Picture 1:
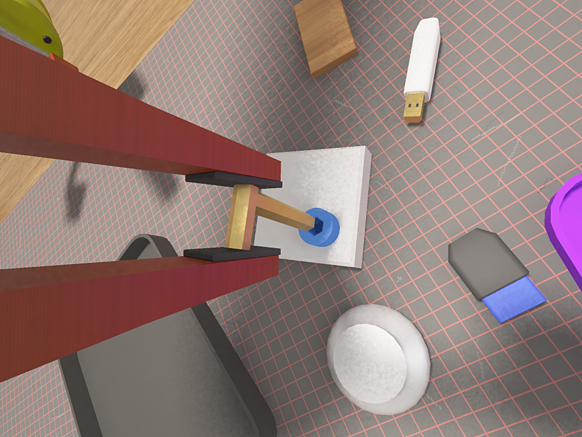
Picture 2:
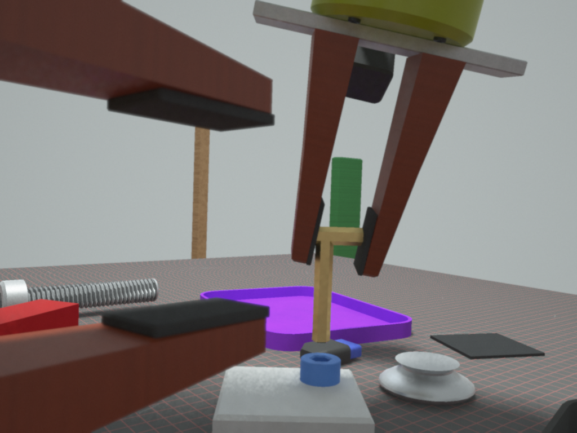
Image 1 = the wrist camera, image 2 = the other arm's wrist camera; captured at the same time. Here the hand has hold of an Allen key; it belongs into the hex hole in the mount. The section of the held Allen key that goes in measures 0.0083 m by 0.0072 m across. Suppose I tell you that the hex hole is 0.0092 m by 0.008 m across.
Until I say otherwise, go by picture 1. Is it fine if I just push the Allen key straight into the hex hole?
Yes. It's lined up and straight, so guide it straight in.
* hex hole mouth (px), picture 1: (314, 226)
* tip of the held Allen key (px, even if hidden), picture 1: (308, 222)
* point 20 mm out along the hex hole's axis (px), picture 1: (295, 218)
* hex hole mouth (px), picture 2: (320, 358)
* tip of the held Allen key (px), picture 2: (320, 341)
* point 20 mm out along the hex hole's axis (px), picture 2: (322, 315)
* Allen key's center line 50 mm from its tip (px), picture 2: (324, 233)
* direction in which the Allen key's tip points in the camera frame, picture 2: [-0.04, 1.00, 0.04]
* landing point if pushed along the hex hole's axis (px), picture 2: (320, 358)
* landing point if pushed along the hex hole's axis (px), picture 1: (315, 225)
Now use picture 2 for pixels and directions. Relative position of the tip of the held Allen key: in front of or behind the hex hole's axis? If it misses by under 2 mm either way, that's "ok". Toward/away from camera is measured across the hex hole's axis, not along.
ok
